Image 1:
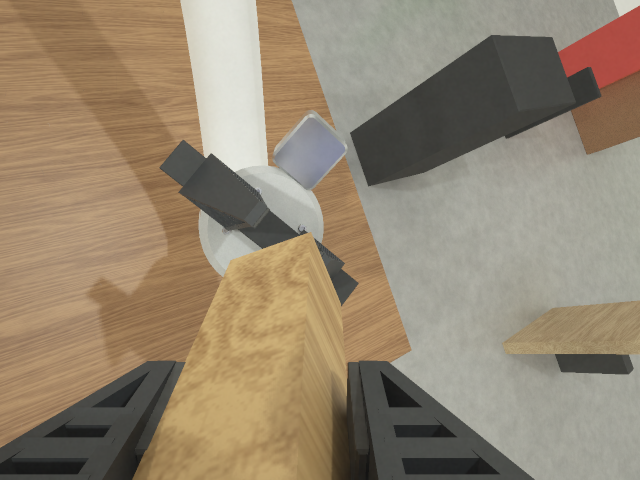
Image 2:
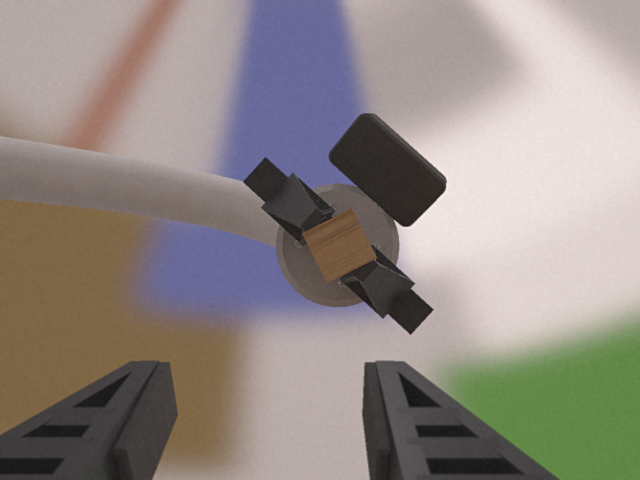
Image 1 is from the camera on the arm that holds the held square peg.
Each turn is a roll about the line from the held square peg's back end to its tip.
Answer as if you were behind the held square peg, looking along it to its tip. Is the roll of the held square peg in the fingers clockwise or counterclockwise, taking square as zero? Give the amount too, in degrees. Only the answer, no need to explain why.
21 degrees counterclockwise
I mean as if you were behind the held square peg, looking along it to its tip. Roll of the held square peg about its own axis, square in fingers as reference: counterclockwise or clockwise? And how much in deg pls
21 degrees counterclockwise
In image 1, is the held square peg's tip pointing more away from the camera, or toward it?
away
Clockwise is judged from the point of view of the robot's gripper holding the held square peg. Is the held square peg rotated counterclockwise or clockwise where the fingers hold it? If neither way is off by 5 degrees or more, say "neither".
counterclockwise
